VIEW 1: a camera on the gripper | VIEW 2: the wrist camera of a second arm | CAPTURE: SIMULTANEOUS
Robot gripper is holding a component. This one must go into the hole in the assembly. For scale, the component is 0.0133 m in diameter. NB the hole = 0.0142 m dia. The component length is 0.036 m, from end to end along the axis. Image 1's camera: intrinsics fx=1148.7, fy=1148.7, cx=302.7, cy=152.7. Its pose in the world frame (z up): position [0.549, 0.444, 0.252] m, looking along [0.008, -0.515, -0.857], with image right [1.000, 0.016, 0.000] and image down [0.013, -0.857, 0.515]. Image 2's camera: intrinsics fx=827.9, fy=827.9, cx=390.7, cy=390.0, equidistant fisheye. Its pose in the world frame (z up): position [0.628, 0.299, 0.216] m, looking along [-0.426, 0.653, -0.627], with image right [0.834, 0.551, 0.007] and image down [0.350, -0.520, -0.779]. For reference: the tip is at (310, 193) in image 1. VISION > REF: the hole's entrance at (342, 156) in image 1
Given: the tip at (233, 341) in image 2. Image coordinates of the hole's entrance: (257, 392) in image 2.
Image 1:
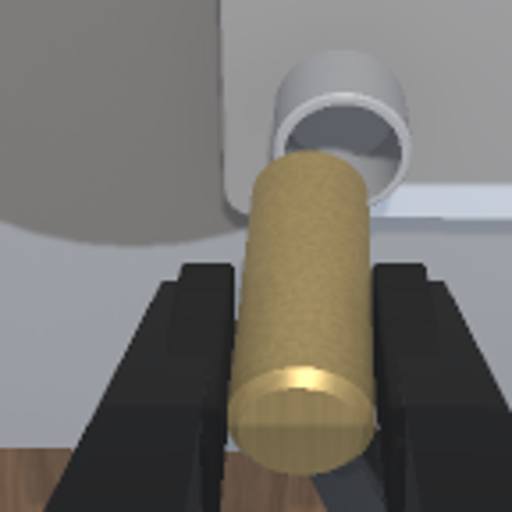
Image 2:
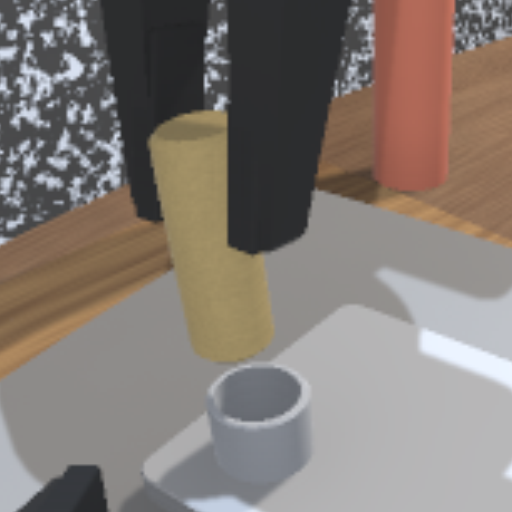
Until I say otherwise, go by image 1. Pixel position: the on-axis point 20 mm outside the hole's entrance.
(348, 253)
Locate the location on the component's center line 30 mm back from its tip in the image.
(302, 381)
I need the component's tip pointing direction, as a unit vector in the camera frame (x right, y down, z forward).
[0.03, -0.55, 0.84]
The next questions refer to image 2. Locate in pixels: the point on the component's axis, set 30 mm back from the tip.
(202, 167)
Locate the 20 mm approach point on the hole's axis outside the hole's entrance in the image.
(245, 286)
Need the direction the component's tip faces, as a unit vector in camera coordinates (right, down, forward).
[0.04, 0.77, 0.64]
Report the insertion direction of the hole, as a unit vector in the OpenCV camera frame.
[-0.01, 0.78, 0.63]
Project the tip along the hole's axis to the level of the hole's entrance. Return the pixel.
(239, 384)
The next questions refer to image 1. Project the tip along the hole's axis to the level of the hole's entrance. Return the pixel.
(309, 155)
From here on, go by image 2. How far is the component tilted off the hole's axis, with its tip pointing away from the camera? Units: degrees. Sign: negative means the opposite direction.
0.5
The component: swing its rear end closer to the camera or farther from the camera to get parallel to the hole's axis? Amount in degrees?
Farther, 0.5°
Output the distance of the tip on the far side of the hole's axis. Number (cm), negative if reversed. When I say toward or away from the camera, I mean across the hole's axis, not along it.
0.29
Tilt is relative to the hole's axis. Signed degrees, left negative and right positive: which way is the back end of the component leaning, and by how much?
-2.8°
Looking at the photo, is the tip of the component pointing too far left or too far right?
It's pointing too far right.
